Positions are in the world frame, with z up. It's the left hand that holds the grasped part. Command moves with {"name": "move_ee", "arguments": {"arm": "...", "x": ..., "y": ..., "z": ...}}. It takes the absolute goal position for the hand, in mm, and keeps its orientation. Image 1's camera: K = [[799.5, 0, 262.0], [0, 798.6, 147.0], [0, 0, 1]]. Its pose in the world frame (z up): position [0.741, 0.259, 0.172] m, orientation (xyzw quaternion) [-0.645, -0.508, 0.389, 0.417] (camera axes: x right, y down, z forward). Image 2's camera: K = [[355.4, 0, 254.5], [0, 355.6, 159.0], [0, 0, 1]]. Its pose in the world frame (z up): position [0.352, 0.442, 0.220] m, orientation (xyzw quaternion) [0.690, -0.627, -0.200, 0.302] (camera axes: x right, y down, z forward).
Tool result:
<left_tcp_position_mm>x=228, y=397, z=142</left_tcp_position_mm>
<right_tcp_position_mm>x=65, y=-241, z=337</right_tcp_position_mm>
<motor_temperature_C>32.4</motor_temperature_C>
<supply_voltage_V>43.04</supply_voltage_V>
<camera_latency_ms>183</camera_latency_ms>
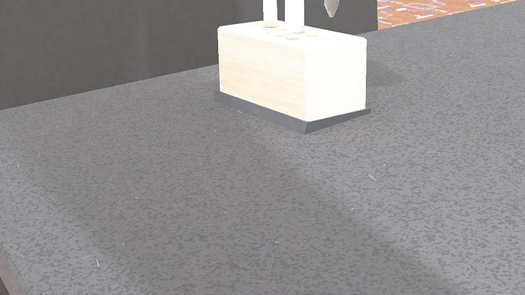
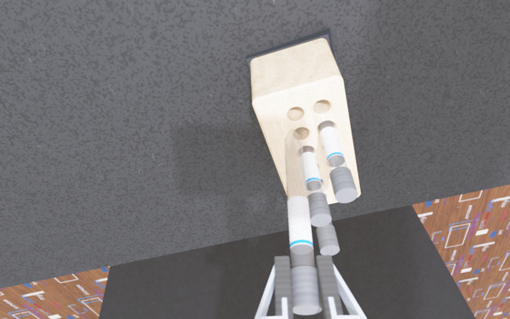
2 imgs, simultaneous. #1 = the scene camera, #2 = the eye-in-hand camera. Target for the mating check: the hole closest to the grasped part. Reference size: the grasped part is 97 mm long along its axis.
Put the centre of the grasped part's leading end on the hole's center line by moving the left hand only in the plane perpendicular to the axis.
{"name": "move_ee", "arguments": {"arm": "left", "x": 229, "y": 393, "z": 142}}
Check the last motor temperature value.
32.4 C
